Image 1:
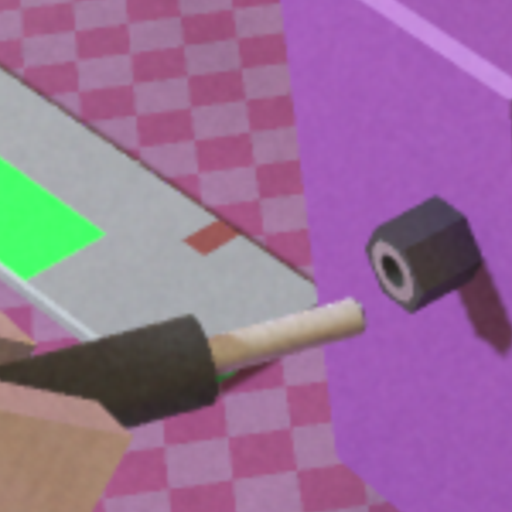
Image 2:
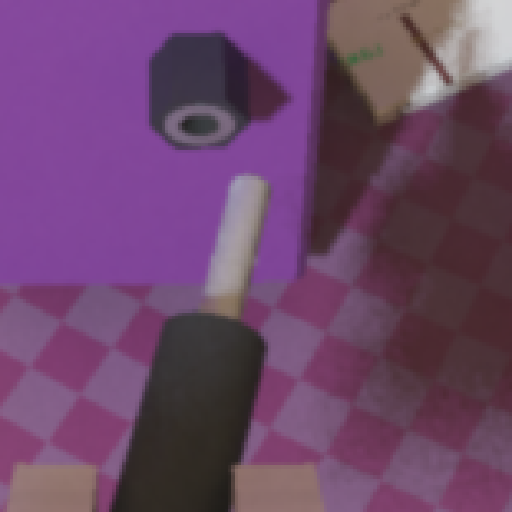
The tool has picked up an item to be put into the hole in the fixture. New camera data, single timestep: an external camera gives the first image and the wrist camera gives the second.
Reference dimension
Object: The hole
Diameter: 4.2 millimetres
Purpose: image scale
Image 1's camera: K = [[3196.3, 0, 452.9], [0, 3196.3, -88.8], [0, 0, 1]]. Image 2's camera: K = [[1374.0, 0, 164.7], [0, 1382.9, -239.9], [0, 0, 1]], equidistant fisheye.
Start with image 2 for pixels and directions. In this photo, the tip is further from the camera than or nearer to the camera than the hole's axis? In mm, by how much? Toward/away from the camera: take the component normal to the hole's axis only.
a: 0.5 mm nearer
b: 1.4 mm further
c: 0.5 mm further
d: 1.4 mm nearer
d
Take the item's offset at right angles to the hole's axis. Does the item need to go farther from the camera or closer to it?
Farther from the camera, by 1.4 mm.
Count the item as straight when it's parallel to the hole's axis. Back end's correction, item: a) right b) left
a
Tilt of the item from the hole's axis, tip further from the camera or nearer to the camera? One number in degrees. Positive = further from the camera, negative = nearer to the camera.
6
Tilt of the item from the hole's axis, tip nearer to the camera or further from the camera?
further
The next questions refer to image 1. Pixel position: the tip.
(361, 315)
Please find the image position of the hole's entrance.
(393, 271)
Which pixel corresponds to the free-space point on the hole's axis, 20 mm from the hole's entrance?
(241, 354)
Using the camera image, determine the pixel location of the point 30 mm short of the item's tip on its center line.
(89, 390)
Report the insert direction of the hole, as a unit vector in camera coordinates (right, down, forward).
[0.78, -0.38, 0.49]
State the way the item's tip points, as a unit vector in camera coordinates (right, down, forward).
[0.91, -0.20, 0.37]
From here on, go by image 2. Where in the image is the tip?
(252, 183)
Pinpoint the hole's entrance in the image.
(199, 125)
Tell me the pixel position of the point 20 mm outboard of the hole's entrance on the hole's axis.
(202, 302)
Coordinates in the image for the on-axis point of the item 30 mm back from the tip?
(184, 458)
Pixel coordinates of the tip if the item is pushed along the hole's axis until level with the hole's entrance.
(249, 115)
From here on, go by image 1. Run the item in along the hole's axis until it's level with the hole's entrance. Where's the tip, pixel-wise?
(420, 282)
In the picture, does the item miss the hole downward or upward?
It misses downward in the picture.
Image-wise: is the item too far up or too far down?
Too far down
